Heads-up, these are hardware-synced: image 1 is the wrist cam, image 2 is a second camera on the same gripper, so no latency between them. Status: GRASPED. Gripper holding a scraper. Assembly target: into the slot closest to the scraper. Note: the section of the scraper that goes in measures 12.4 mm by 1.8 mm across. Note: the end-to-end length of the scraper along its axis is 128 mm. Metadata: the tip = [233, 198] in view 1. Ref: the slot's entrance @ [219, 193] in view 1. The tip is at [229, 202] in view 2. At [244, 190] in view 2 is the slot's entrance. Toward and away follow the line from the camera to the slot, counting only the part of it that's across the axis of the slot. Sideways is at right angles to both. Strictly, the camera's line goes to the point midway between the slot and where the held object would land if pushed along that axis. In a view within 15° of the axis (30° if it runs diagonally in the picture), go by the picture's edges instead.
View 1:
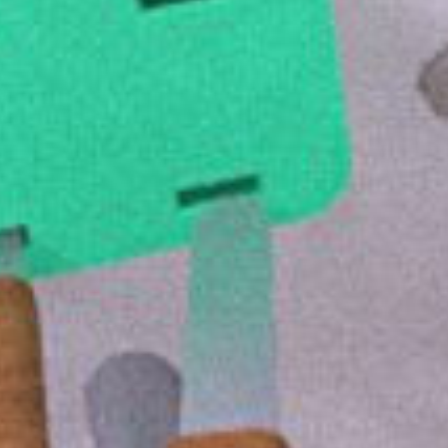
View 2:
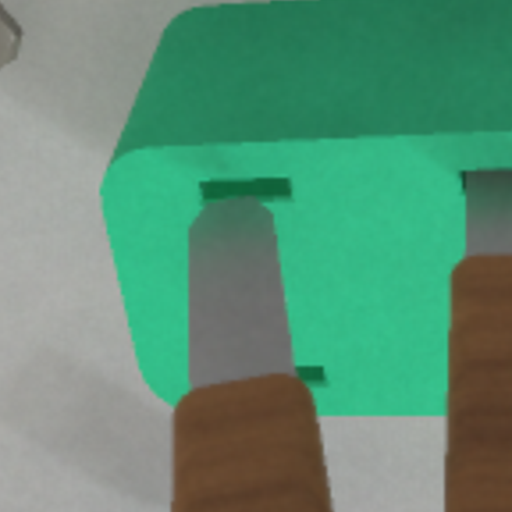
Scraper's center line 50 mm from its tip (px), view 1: [228, 425]
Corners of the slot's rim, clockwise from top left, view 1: [176, 193], [258, 175], [261, 192], [180, 210]
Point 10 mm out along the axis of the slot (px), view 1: [230, 218]
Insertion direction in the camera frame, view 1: [-0.13, -0.29, 0.95]
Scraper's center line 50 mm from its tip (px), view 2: [244, 393]
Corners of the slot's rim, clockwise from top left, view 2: [197, 183], [288, 179], [291, 198], [201, 201]
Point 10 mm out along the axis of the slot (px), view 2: [233, 232]
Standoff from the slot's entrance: 3.0 mm
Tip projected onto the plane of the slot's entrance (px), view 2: [232, 190]
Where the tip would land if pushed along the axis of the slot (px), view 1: [229, 191]
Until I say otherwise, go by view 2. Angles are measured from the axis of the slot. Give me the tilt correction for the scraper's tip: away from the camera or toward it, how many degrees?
Toward the camera, 14°
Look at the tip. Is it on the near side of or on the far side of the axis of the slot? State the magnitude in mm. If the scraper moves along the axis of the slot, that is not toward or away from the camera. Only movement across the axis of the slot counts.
Far side, 0.5 mm
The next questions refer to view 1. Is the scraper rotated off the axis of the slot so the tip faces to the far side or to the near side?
Near side
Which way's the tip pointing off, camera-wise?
Toward the camera.
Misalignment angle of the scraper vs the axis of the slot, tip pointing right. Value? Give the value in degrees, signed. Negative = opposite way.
15
